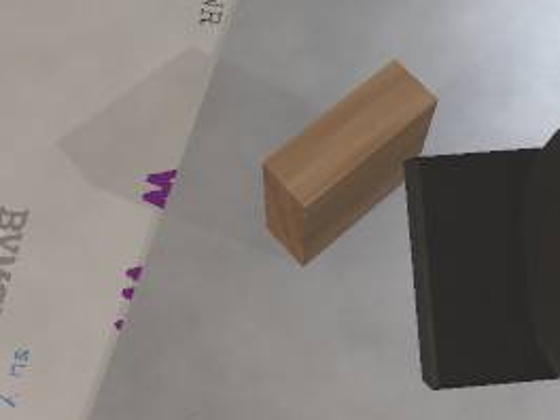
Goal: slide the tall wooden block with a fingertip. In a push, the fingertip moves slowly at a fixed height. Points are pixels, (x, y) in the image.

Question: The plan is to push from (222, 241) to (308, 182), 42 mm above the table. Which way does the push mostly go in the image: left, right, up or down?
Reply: right

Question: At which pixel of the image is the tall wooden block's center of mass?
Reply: (346, 168)

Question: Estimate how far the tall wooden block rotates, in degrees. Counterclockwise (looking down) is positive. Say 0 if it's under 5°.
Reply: 0
